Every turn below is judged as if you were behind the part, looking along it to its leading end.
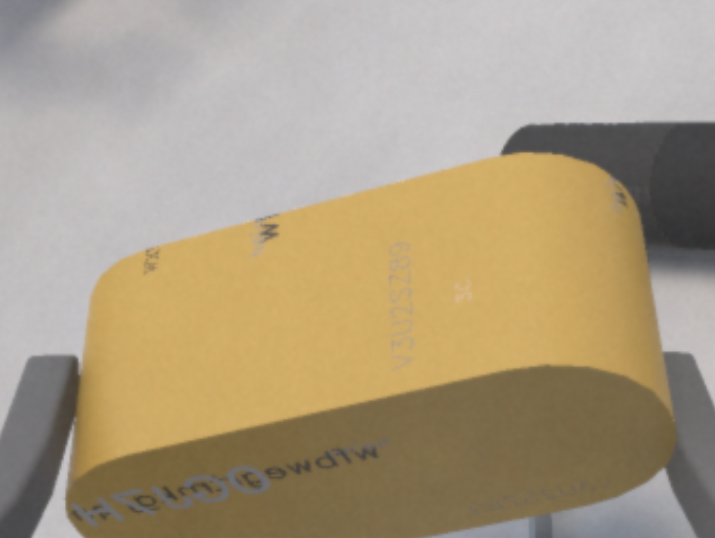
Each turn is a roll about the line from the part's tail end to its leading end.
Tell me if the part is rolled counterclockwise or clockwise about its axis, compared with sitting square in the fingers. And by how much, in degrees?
Counterclockwise, 21.8°
